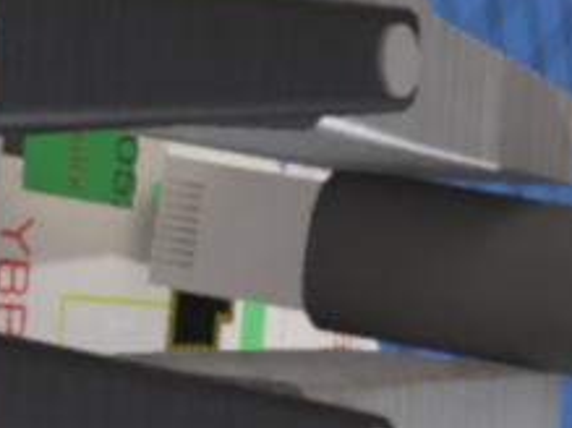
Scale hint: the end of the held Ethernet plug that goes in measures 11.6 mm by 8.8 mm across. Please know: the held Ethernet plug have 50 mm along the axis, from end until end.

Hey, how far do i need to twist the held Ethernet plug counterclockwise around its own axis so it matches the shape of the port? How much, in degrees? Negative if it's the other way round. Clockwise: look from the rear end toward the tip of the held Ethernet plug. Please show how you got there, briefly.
Across its tip, its midline runs from (162, 283) to (179, 156)
Matched to the port, that would run from (161, 283) to (179, 156)
So it's rolled about 2° counterclockwise
Answer: -2
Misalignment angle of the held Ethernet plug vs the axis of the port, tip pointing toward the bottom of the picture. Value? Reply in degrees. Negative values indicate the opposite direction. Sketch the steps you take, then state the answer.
Tip at (170, 220)
30 mm back along its center line: (491, 276)
If it were straight, that would be at (477, 251)
The difference has a component of 22.6 px toward the bottom of the picture
At about 11.49 px/mm, that's 22.6 / 11.49 = 2.0 mm
Its rear end leans asin(2.0 / 30) = 4° that way, so its tip points toward the top of the picture
Answer: -4
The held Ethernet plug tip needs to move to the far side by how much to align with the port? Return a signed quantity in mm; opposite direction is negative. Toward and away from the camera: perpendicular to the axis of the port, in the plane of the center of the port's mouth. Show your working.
Tip at (170, 220), port at (199, 282)
Gap along the axis ≈ 2.2 mm
Pushed straight in, it lands at (149, 218)
Its miss has a component of 54.9 px to the near side
Scale that way ≈ 6.1 px/mm
Offset = 54.9 / 6.1 = 9.0 mm
Answer: 9.0
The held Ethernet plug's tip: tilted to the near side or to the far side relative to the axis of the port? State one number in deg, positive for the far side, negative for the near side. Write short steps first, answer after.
Tip at (170, 220)
30 mm back along its center line: (491, 276)
If it were straight, that would be at (477, 251)
The difference has a component of 21.5 px to the far side
At about 4.36 px/mm, that's 21.5 / 4.36 = 4.9 mm
Its rear end leans asin(4.9 / 30) = 9° that way, so its tip points to the near side
Answer: -9
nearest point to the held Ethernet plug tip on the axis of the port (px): (219, 284)
